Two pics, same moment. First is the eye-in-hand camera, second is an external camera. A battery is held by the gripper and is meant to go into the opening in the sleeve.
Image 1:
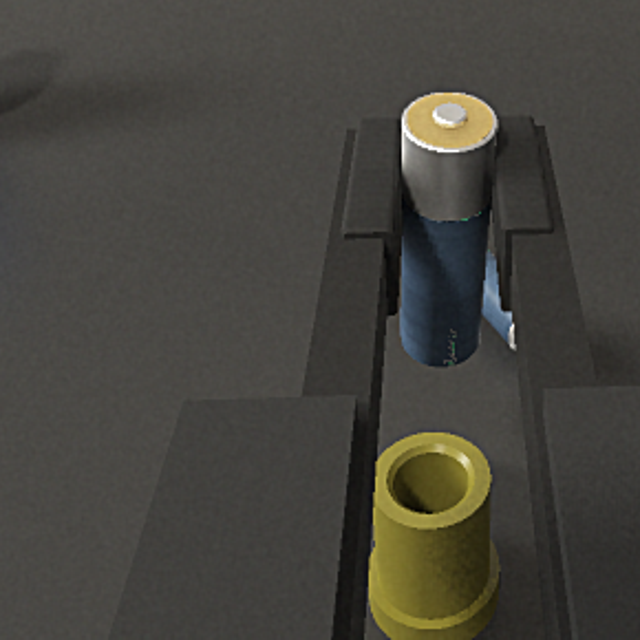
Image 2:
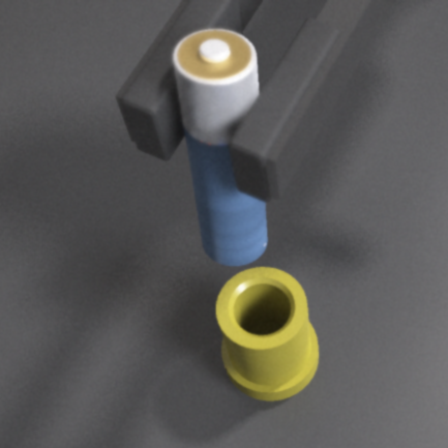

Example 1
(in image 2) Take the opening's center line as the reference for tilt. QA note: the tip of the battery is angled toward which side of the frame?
Left

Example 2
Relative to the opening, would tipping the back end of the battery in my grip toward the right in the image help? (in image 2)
No

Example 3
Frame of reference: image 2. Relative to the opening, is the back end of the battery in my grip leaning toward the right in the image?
Yes

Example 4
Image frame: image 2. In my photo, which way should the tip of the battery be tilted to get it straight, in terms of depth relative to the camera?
Away from the camera

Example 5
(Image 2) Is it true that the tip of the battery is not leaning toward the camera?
No

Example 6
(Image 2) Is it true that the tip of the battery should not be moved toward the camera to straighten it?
Yes

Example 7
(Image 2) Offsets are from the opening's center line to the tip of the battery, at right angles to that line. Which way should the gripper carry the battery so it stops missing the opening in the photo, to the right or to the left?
It should carry it to the right.
